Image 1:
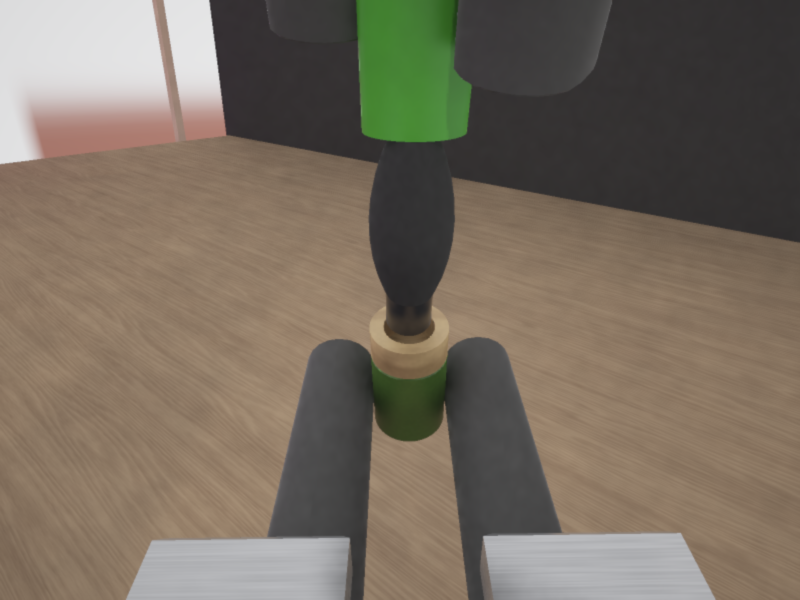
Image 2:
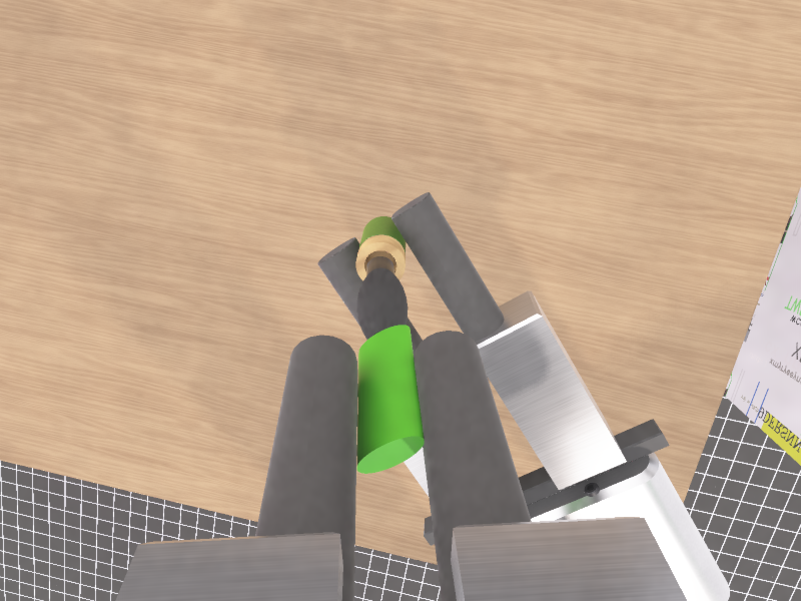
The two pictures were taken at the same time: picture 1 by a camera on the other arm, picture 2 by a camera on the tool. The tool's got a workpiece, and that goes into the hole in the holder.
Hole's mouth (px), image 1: [409, 326]
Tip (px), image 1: [408, 320]
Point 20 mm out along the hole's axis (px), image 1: [409, 227]
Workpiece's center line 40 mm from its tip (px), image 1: [415, 93]
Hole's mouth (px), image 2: [380, 265]
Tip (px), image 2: [380, 268]
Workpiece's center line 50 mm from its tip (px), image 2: [386, 384]
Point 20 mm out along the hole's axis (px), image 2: [376, 296]
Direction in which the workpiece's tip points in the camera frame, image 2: [-0.06, -0.52, 0.86]
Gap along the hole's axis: 1.5 mm
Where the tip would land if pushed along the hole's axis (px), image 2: [380, 266]
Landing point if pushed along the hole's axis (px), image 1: [408, 326]
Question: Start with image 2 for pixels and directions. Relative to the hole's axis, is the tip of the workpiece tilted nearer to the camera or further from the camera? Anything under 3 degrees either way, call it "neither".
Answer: Nearer
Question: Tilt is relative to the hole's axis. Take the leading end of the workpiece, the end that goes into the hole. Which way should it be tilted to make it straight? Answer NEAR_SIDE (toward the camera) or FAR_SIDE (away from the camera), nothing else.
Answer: FAR_SIDE
